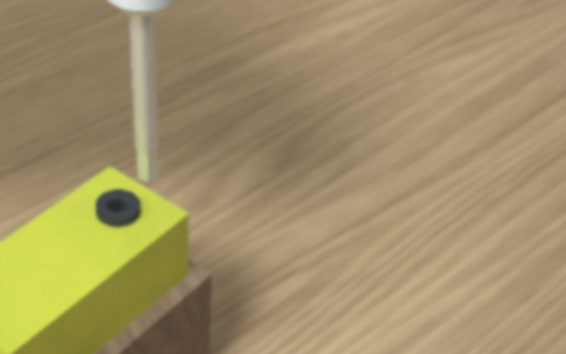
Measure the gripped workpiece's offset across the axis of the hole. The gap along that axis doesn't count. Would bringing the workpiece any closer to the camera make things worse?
Yes

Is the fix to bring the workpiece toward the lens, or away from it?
Away from the lens, 2.3 mm.

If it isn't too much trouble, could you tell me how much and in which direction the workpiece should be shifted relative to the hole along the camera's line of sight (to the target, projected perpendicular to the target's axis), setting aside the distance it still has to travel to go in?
2.3 mm away from the camera

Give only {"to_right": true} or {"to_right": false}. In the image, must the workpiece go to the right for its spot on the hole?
{"to_right": false}

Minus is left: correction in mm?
-8.2 mm

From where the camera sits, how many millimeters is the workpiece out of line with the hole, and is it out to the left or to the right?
8.2 mm, to the right
